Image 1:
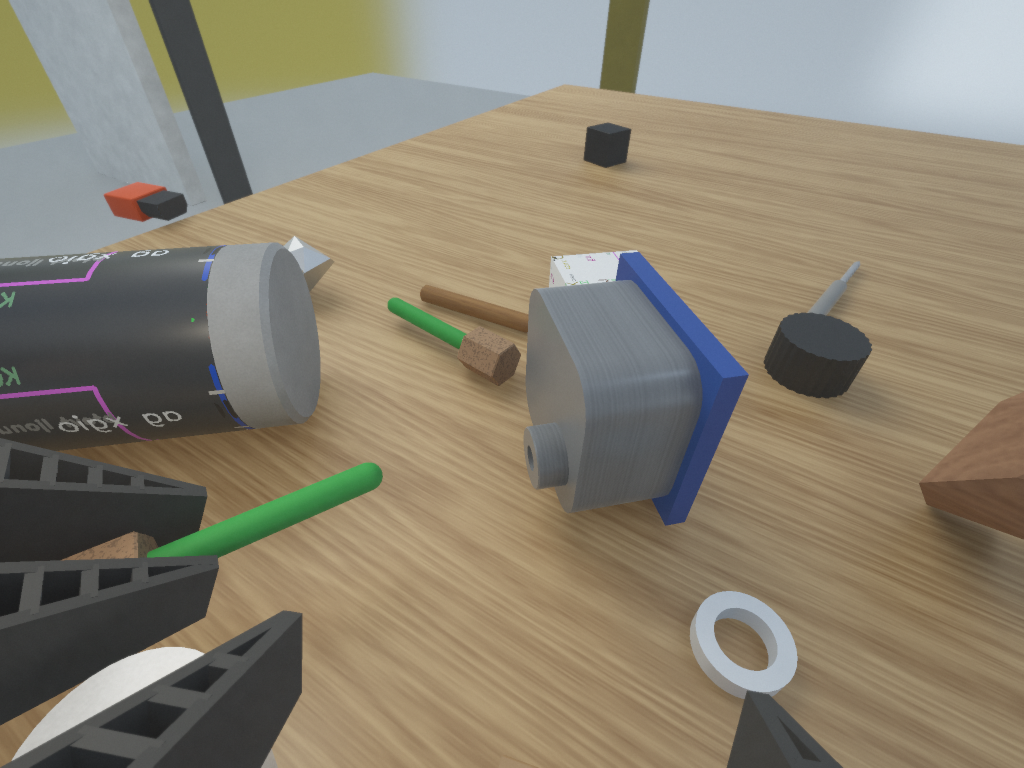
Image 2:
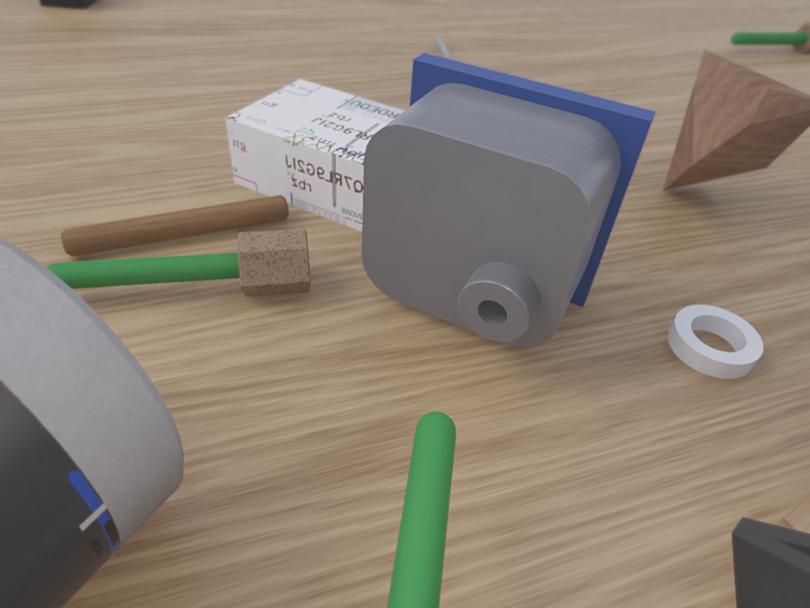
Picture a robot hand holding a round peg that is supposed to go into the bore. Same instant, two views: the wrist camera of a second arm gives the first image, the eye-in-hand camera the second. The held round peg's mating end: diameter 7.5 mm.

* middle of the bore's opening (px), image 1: (530, 458)
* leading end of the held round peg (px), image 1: (381, 470)
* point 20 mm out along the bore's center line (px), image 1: (463, 468)
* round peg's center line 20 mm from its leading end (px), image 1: (304, 503)
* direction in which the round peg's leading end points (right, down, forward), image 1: [0.85, -0.34, 0.39]
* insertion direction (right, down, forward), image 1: [0.98, -0.13, 0.17]
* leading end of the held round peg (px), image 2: (437, 415)
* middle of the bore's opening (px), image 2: (492, 313)
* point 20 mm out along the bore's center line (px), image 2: (460, 365)
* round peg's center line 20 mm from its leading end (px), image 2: (425, 515)
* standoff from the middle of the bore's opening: 41.9 mm
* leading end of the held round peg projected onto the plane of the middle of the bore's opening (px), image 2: (513, 291)
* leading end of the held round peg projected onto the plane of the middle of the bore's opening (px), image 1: (535, 447)
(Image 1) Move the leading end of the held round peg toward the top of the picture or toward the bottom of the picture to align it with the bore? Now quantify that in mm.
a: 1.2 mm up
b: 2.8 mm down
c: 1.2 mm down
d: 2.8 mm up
b
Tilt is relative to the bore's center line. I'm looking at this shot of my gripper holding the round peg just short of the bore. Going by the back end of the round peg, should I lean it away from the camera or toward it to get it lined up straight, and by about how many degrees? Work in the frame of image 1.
Away from the camera, 12°
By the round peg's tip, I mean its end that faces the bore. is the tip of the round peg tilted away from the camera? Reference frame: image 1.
yes
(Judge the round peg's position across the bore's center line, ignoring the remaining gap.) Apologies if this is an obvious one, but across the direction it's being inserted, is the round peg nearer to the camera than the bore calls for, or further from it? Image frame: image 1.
nearer
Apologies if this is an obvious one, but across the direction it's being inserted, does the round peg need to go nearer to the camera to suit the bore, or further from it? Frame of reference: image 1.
further
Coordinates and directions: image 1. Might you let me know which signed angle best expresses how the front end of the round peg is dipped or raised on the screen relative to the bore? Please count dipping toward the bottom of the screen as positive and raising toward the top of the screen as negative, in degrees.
-15°
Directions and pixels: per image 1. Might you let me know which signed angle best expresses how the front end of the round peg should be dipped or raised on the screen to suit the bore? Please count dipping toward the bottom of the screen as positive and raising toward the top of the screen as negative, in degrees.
+15°
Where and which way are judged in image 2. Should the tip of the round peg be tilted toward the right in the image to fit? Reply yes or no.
yes
